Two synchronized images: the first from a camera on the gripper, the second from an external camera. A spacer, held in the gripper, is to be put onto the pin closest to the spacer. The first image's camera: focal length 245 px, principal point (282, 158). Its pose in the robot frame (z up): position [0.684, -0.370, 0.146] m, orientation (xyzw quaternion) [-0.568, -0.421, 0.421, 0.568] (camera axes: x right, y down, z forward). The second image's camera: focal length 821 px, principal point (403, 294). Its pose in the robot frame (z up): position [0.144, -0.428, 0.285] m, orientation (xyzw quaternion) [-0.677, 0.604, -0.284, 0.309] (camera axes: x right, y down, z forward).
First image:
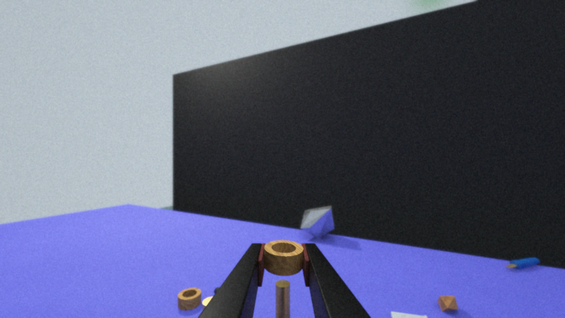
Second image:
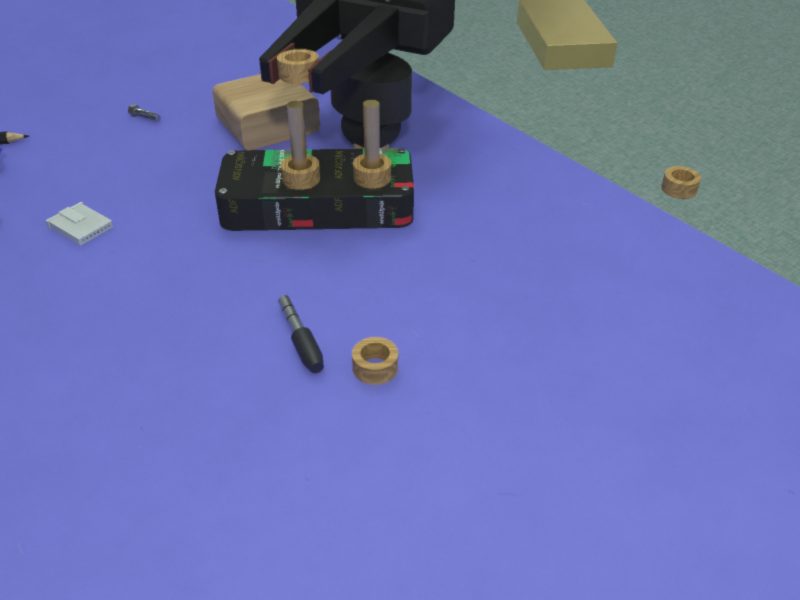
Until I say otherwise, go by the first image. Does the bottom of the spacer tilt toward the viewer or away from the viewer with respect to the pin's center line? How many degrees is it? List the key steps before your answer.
If it were straight, the spacer would be seen about 66° from end-on
It's seen about 63° from end-on
Its rear end leans 66 - 63 = 3° toward the viewer, so its bottom points away from the viewer
Final answer: away, 3°
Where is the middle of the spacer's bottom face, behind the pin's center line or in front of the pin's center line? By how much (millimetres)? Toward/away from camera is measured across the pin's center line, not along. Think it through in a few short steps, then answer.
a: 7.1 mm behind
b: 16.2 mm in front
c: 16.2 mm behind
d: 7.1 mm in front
The first image: bottom at (283, 265), pin at (282, 283)
The second image: bottom at (299, 75), pin at (295, 104)
Let g be the gap along the axis, d the offset away from the first image's camera, and s the offset to the right in the first image
s ≈ 0.2 mm
In the first image it looks 8.9 mm out along the axis: 0.89 g + 0.45 d = 8.9
In the second image it looks 14.9 mm out along the axis: 0.89 g - 0.39 d + 0.24 s = 14.9
Solving: g = 13.6 mm, d = -7.1 mm
Final answer: d
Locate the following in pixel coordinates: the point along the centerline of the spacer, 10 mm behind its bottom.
(283, 248)
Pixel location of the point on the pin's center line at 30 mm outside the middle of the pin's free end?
(282, 233)
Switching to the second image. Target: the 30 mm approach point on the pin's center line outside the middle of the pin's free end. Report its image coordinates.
(290, 52)
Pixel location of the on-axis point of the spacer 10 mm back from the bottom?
(297, 57)
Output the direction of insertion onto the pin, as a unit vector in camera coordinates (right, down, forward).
[-0.01, 0.76, 0.65]
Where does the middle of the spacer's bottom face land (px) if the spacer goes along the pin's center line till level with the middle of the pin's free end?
(301, 98)
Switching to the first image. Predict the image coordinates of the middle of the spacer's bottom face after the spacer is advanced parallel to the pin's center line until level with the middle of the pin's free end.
(283, 289)
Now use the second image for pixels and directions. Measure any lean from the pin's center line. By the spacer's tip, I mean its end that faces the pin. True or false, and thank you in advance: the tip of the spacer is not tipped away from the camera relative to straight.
True
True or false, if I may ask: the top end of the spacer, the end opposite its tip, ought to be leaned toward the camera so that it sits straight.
True
